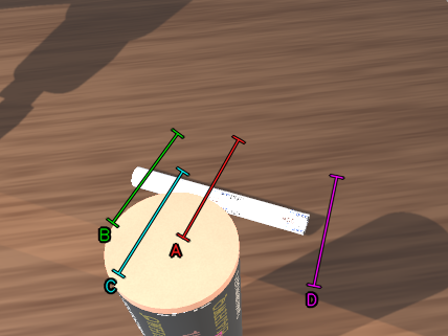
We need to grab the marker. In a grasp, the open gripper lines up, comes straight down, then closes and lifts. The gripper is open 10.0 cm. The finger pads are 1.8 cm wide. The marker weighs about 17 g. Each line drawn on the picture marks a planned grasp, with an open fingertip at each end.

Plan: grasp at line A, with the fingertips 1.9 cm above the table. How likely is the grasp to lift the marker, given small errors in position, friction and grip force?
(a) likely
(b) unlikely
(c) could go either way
b
